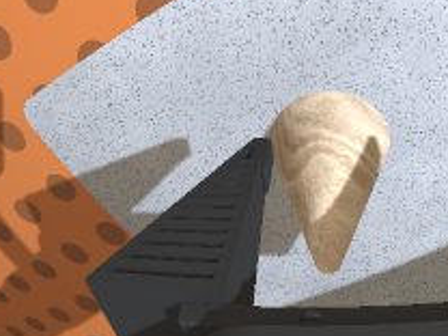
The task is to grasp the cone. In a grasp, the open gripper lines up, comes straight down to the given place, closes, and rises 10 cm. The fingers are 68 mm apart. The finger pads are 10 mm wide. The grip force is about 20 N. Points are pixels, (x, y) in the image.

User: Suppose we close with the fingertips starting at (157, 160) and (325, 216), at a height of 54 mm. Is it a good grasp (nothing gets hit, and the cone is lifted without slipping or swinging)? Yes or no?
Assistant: No
